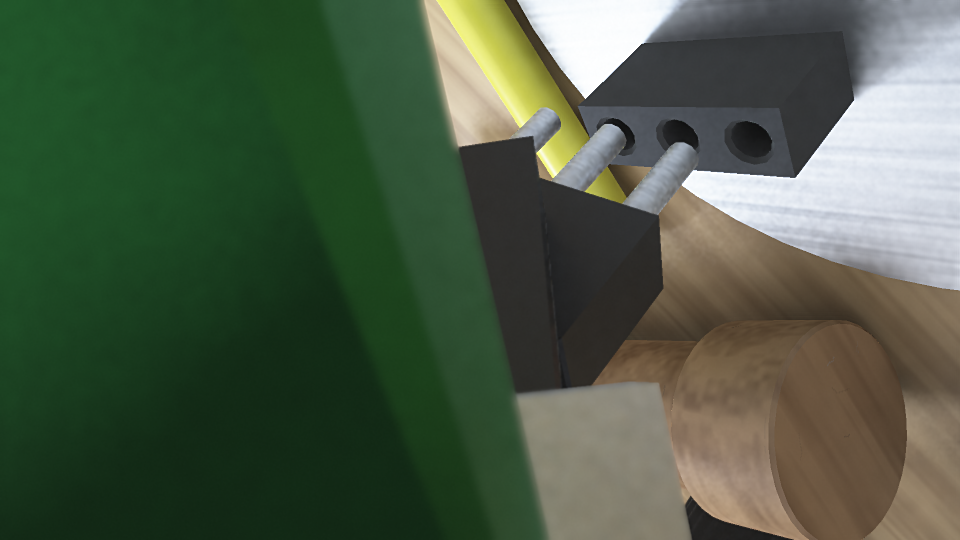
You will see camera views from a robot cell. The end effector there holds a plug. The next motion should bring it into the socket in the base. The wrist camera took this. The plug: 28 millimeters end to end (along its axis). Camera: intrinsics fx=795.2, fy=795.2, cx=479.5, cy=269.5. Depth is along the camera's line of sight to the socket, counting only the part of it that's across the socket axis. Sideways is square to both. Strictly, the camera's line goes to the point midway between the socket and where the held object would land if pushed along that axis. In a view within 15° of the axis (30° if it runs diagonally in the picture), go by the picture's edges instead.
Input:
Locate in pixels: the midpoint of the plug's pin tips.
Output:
(612, 136)
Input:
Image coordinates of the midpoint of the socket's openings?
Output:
(677, 139)
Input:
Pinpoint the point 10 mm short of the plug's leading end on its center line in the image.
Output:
(559, 195)
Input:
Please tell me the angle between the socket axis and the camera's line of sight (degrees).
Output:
48
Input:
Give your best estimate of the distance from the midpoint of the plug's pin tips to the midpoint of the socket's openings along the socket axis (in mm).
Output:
4.2
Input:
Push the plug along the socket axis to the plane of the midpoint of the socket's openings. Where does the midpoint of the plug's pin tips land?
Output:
(635, 113)
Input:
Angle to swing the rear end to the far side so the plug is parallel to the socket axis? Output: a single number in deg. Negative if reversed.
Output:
2
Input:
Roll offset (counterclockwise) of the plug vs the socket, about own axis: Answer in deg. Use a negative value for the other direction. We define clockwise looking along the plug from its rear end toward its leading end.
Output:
-15
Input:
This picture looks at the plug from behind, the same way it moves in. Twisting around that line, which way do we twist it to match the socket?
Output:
Counterclockwise.
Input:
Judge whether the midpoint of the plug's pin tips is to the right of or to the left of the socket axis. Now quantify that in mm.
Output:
5.1 mm left
